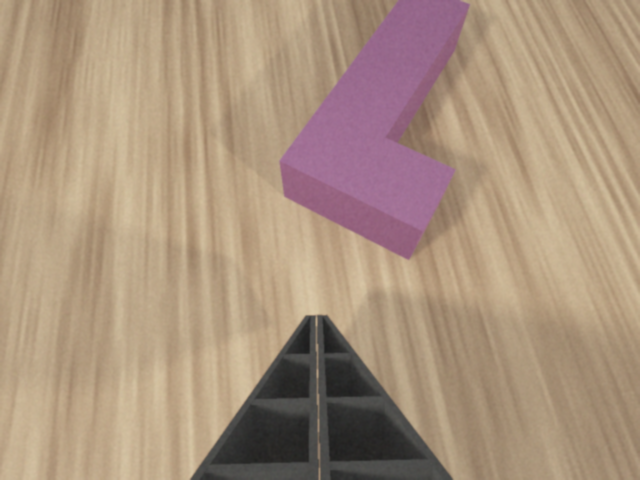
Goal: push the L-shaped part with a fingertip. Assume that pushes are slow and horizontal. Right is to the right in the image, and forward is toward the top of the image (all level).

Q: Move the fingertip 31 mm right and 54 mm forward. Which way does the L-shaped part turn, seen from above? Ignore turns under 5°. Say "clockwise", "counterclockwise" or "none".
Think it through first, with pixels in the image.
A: The push goes from [316, 338] to [403, 187].
In the image, it goes mostly up.
The center of mass is at [383, 116]. Projected to the push's height, it's at [386, 102].
The push's line passes right of the center of mass.
Pushing up, right of the center of mass, turns it counterclockwise.
Answer: counterclockwise

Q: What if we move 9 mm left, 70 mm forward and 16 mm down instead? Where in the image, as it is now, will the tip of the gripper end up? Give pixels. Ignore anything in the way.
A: [295, 175]

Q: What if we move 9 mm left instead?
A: [286, 337]

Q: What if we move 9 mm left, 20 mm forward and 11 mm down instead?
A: [291, 287]
